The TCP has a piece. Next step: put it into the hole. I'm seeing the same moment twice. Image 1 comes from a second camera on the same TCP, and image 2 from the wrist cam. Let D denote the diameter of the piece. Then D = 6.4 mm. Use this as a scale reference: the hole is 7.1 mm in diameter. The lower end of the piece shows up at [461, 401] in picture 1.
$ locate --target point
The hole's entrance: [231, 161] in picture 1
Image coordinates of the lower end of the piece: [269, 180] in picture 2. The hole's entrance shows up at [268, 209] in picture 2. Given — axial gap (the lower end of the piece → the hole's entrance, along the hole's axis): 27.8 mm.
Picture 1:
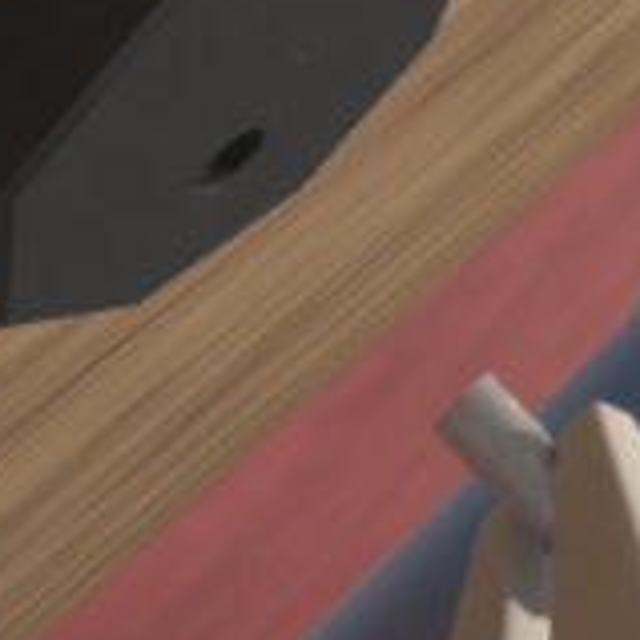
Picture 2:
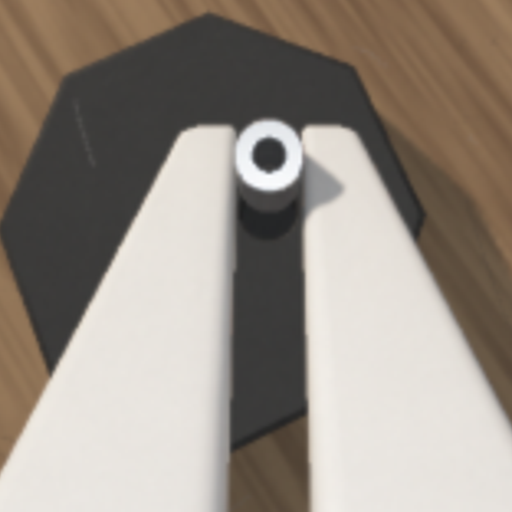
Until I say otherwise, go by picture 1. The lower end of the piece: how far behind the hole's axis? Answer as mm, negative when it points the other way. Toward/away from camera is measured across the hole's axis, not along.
0
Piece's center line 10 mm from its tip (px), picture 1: [548, 494]
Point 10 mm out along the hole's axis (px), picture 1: [311, 245]
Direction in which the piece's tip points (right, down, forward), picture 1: [-0.70, -0.68, 0.23]
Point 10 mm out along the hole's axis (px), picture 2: [268, 200]
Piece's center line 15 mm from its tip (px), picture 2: [269, 160]
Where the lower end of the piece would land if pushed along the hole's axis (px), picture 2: [269, 208]
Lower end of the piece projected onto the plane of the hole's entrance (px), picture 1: [232, 160]
